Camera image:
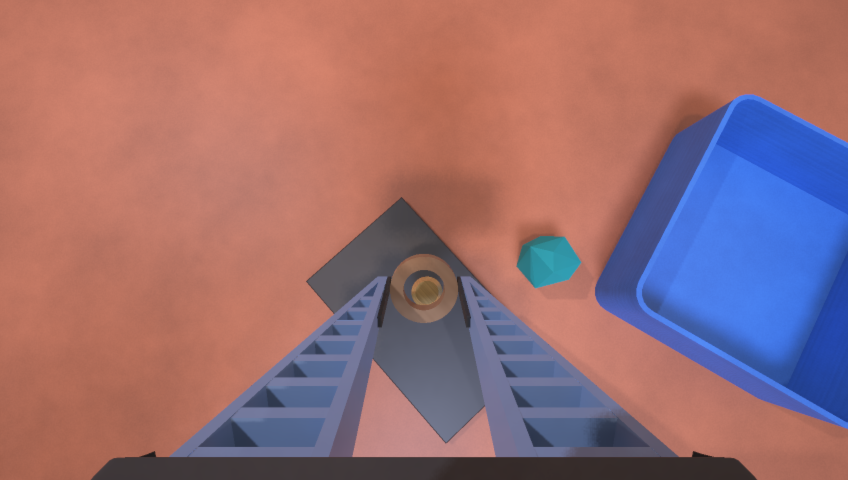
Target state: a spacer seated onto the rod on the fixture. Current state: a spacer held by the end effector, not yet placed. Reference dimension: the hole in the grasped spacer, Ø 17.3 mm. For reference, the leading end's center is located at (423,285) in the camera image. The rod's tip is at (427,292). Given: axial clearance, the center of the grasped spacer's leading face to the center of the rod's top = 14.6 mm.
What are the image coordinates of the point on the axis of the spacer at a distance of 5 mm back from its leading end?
(424,288)

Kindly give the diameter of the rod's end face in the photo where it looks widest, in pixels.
23 px

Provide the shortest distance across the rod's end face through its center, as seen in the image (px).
23 px

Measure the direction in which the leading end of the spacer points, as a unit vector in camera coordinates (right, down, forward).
[-0.02, -0.14, 0.99]

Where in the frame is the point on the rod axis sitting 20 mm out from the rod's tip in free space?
(427,293)

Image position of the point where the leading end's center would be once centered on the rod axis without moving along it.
(427,292)

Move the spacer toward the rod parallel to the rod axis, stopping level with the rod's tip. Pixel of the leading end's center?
(423,285)

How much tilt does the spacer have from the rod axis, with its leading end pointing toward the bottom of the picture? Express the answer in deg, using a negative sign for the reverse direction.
-15

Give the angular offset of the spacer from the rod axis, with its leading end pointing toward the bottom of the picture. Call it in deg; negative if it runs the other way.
-15

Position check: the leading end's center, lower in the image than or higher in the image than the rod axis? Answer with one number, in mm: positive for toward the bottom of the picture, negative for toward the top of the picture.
-3
